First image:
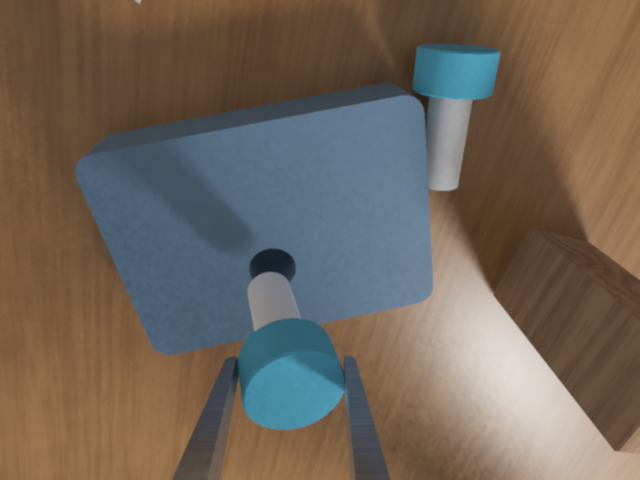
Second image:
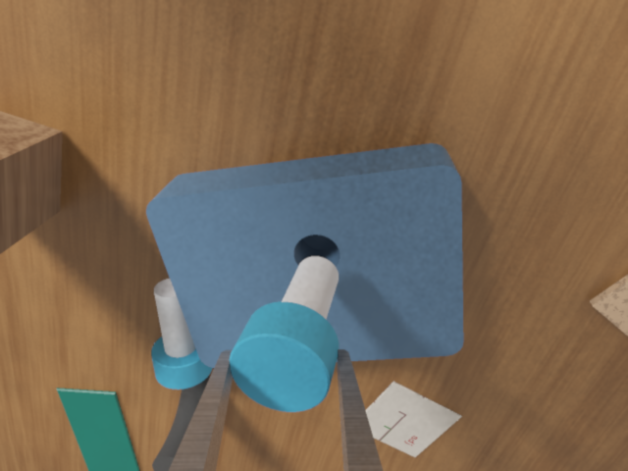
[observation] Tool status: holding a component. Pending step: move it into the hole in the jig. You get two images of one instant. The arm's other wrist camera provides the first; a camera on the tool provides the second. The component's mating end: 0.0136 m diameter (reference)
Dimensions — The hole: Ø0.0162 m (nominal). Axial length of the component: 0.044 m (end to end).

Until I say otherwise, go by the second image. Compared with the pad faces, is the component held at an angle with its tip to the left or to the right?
right
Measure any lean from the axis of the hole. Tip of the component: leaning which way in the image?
Right
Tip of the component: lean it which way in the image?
Left
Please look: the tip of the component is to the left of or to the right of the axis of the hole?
right
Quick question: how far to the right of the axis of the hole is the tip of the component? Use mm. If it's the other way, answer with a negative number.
+1.5
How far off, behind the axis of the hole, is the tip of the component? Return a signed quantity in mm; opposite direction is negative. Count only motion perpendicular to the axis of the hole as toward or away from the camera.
-0.5
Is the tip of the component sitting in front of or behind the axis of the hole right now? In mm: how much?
in front, 0.5 mm
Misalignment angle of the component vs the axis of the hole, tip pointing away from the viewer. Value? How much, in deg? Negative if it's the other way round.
-1
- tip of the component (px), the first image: (268, 290)
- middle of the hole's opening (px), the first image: (272, 268)
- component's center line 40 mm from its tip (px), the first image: (292, 380)
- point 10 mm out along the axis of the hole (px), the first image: (273, 285)
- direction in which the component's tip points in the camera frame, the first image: [-0.25, -0.45, 0.86]
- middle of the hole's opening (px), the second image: (316, 255)
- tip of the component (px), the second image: (317, 274)
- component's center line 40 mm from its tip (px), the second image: (283, 363)
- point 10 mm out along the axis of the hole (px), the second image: (313, 270)
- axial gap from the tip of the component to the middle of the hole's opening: 12.5 mm
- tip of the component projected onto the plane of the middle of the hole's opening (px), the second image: (321, 254)
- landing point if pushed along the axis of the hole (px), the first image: (268, 269)
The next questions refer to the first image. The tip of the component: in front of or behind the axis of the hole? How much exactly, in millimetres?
behind, 0.3 mm
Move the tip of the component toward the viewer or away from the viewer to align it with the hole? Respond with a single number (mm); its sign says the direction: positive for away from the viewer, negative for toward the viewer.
-0.3
